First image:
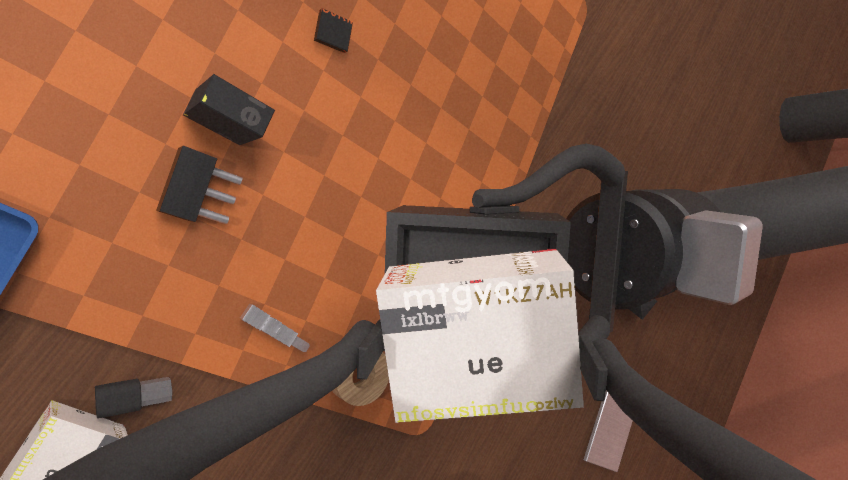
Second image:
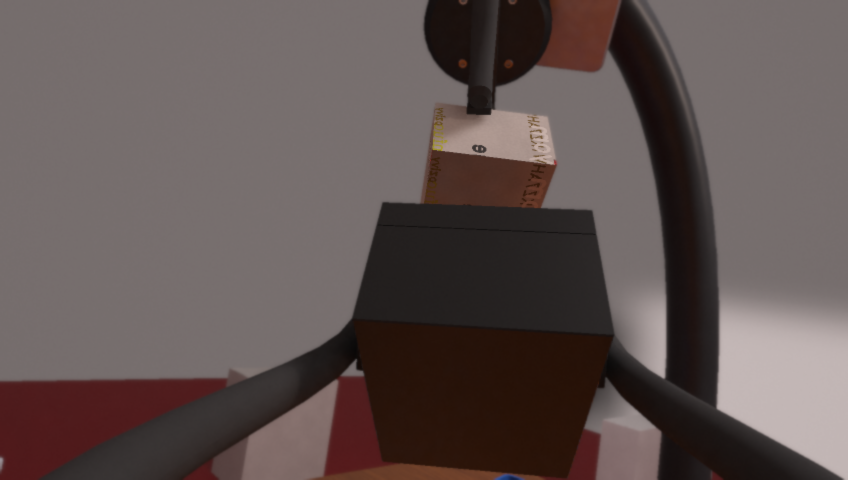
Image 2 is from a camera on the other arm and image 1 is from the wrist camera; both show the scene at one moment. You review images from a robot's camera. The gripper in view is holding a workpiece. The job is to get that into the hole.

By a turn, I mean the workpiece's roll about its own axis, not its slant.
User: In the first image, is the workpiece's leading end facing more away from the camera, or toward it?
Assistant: away
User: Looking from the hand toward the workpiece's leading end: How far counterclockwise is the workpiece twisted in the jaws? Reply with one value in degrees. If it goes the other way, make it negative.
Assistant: 9
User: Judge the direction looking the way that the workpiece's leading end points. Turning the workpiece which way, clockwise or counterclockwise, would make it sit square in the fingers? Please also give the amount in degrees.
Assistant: 9° clockwise
